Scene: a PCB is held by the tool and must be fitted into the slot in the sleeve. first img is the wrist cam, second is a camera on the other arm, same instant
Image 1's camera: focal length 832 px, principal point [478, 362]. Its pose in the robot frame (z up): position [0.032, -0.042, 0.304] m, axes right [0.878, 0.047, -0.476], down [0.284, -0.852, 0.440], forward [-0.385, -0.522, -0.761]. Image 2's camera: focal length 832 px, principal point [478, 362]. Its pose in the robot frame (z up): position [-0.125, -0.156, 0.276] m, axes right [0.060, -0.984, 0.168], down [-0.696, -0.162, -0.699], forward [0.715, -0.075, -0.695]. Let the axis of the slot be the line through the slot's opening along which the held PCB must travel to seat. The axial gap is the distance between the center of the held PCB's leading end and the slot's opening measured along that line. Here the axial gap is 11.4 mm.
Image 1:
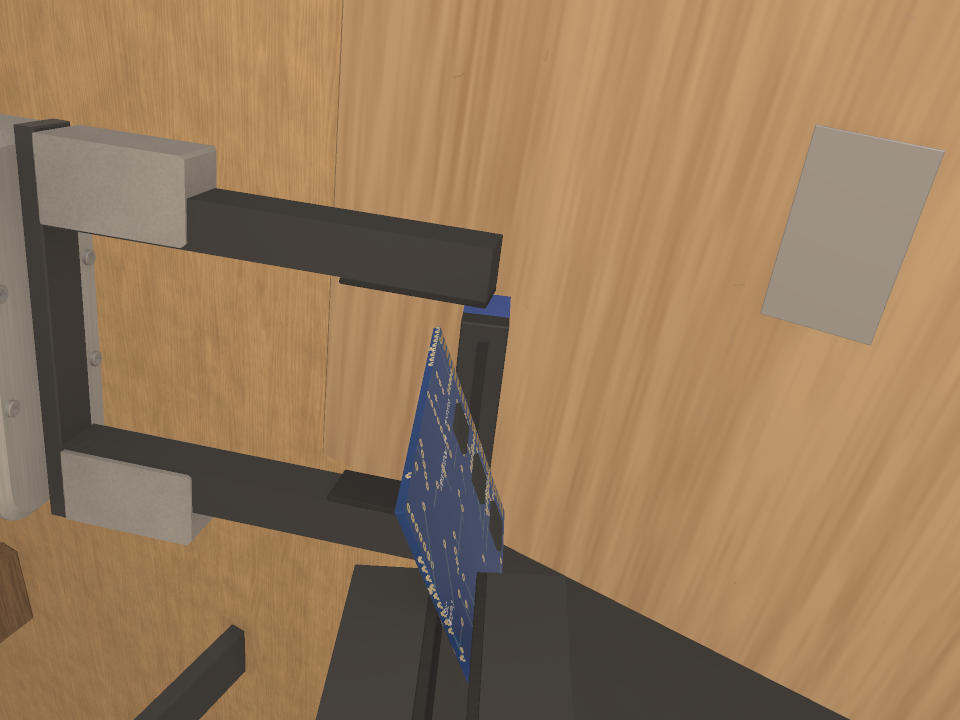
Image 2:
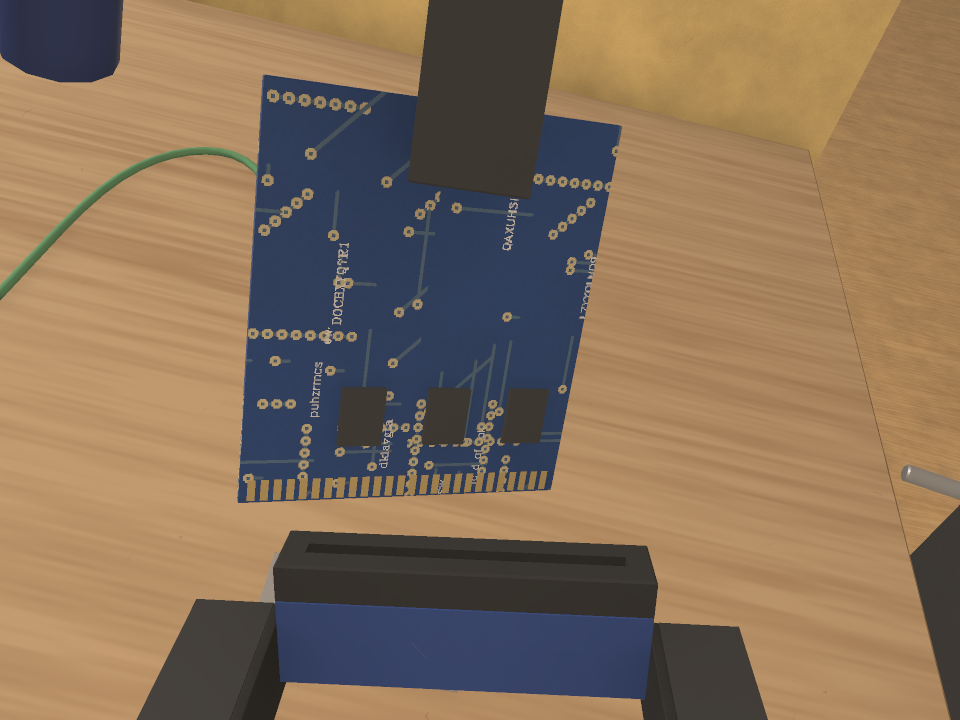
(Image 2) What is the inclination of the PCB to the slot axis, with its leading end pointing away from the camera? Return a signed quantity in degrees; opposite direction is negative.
0

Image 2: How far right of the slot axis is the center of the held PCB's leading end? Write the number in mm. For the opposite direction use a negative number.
-10.6

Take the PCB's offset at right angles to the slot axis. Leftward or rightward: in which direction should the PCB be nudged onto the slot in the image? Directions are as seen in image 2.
Rightward

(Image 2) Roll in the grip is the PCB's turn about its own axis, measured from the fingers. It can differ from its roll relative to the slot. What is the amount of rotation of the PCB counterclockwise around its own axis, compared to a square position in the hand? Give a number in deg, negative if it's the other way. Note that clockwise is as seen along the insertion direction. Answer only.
+18

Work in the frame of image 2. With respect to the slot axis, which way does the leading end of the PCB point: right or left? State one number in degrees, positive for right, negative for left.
-7

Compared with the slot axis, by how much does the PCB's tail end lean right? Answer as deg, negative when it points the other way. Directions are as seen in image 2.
+7

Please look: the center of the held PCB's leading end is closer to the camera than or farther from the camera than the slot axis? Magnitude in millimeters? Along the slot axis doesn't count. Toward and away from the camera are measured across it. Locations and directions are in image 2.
farther, 0.5 mm

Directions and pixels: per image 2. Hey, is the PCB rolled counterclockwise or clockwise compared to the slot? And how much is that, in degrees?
counterclockwise, 22°

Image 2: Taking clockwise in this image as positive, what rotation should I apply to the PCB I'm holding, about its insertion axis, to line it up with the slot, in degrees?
+22°
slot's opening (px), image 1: [471, 441]
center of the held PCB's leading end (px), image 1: [471, 424]
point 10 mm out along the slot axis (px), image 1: [468, 461]
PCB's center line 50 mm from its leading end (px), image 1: [455, 576]
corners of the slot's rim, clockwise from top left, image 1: [477, 340], [488, 342], [465, 532], [454, 531]
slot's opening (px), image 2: [466, 554]
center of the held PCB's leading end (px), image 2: [404, 494]
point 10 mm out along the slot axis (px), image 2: [467, 503]
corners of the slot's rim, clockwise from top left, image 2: [308, 543], [625, 557], [627, 566], [305, 552]
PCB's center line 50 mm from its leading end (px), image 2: [444, 195]
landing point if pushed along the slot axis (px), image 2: [404, 553]
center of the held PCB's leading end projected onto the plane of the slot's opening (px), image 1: [474, 404]
